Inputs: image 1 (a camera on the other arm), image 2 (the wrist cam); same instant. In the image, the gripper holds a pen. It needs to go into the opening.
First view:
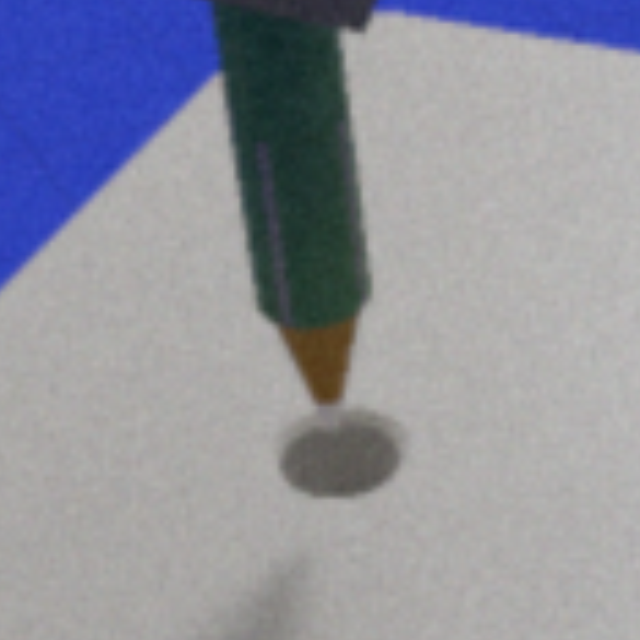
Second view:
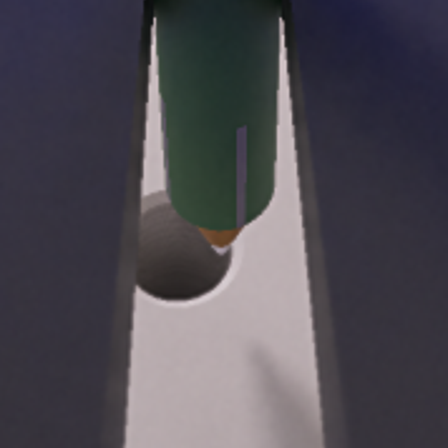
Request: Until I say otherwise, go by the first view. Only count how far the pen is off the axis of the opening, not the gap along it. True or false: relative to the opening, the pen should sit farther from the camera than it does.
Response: True
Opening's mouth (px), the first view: (339, 451)
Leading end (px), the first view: (331, 426)
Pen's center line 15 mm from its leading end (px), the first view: (307, 249)
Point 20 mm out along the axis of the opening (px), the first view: (313, 223)
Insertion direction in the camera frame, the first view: [0.13, 0.81, 0.57]
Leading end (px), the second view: (221, 249)
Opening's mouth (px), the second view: (177, 246)
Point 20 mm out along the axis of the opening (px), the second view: (176, 122)
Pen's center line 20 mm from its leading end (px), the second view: (219, 121)
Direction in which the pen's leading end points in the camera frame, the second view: [0.00, 0.56, 0.83]
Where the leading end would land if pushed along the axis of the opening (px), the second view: (220, 283)
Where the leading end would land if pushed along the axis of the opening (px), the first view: (339, 492)
